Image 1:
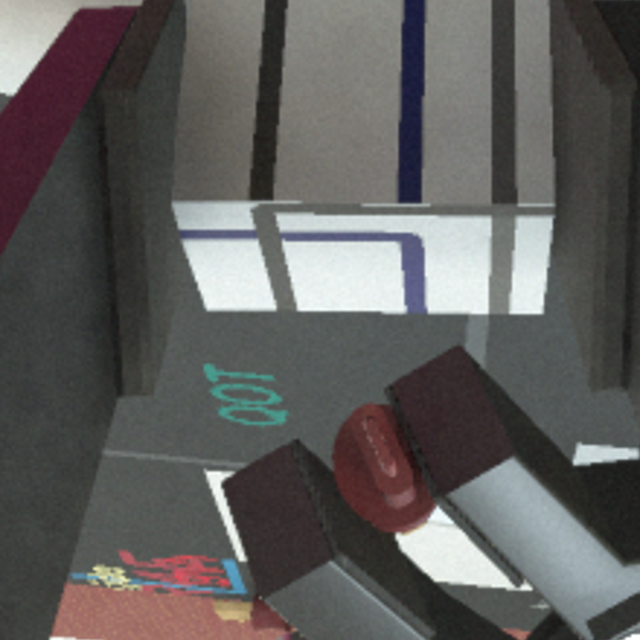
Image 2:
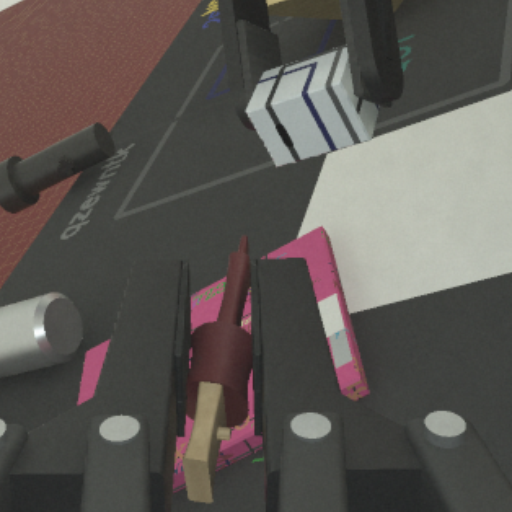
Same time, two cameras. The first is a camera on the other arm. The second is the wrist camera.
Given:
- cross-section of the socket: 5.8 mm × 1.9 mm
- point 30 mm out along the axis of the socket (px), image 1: (328, 363)

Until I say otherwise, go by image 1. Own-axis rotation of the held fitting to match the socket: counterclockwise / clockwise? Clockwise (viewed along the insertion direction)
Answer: counterclockwise

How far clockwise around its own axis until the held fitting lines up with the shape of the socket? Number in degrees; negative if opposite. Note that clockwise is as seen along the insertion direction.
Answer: -27
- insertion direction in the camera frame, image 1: [-0.06, -0.52, -0.85]

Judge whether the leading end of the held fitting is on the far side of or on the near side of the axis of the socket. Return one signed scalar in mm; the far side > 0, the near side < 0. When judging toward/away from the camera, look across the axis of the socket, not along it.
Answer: -4.3

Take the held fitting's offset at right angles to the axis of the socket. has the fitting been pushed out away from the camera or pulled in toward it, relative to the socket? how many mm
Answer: pulled in toward the camera, 4.3 mm
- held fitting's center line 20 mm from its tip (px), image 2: (224, 348)

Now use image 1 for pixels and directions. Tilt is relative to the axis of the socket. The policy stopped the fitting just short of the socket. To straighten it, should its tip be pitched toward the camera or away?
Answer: Its tip should be pitched away from the camera.
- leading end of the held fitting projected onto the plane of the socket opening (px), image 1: (351, 255)
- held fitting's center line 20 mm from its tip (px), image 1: (386, 465)
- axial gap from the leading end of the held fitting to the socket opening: 39.6 mm
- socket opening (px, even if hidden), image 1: (295, 204)

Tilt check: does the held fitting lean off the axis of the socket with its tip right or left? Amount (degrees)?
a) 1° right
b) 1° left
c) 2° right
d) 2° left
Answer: d

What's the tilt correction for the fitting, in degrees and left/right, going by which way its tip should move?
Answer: 2° right
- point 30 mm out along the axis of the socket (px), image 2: (248, 229)
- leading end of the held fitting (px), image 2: (245, 244)
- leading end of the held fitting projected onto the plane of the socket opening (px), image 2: (293, 115)

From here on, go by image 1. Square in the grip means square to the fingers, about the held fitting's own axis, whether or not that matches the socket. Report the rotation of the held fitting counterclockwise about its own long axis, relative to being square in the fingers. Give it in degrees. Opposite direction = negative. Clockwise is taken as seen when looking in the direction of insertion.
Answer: 2
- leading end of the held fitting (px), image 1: (378, 443)
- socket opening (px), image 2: (284, 135)
